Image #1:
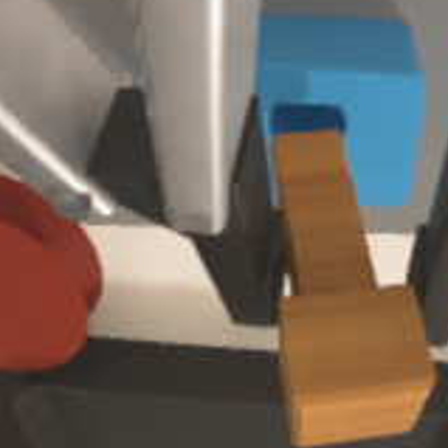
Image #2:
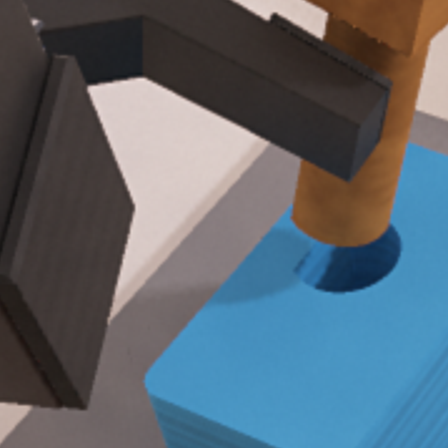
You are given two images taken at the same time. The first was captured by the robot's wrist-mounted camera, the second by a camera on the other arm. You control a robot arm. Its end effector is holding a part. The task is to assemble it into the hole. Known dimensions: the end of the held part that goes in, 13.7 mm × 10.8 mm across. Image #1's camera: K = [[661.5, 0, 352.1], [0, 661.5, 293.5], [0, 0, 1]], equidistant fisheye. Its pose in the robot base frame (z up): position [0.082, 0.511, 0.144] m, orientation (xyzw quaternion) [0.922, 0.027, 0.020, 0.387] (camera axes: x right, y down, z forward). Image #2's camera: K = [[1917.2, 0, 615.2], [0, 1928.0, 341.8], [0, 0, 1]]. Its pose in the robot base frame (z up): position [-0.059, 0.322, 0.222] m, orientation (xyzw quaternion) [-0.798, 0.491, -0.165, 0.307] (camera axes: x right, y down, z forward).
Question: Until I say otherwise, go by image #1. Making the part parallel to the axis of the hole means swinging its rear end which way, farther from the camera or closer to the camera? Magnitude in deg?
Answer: 13 deg closer
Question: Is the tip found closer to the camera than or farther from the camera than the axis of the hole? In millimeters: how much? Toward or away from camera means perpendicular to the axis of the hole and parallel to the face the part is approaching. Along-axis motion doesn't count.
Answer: 0.1 mm farther
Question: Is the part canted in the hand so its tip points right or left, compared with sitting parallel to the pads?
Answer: left
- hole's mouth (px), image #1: [307, 124]
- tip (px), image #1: [306, 147]
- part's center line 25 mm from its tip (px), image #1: [327, 258]
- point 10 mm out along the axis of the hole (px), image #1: [304, 153]
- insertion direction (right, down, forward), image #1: [-0.02, -0.71, 0.70]
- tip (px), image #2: [338, 210]
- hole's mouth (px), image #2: [346, 251]
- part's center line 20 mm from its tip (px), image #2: [362, 95]
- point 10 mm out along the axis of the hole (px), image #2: [335, 199]
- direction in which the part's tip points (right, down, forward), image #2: [-0.25, 0.67, 0.70]
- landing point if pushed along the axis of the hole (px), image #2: [347, 251]
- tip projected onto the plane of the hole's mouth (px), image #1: [307, 125]
